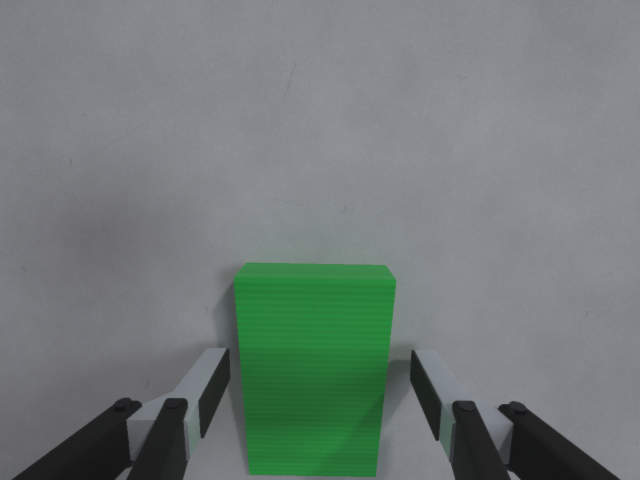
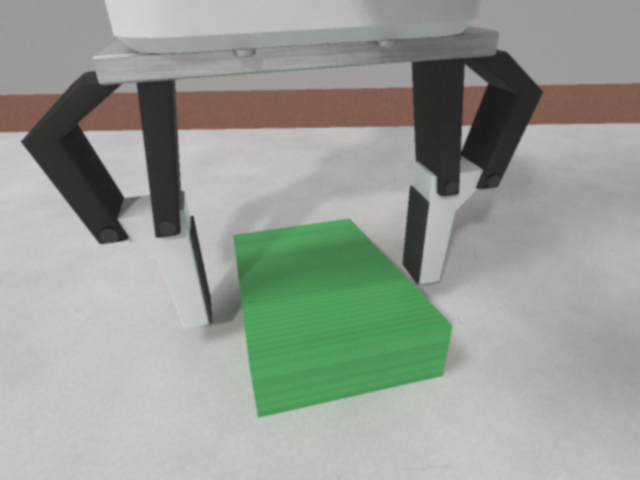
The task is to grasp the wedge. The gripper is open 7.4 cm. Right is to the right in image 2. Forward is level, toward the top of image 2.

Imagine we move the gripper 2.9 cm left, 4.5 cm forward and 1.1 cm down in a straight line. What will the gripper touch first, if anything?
The wedge
